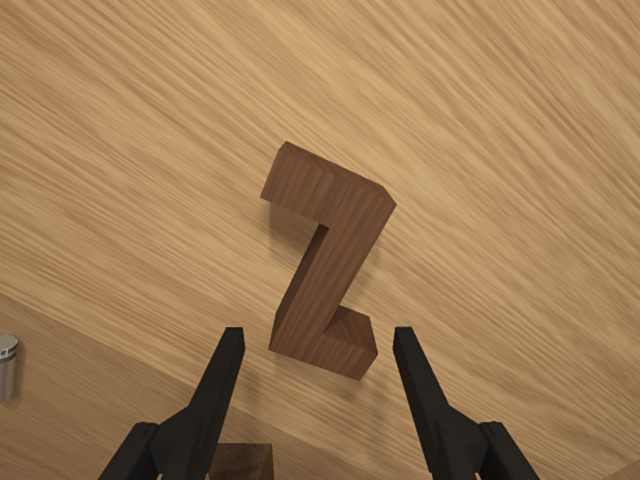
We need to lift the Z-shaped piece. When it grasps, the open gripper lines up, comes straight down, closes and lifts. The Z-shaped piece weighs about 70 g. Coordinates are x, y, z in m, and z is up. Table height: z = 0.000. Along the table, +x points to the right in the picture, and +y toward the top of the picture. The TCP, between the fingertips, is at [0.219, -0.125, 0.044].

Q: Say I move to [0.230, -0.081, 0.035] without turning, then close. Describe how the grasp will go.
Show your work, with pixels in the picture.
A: Open fingertips: [263, 246] and [422, 246]
Their height above the table: 0.035 m
Way in: clear.
Between the pads: nothing. They close 0.003 m short of it.
Answer: The fingers miss it, and close on air.
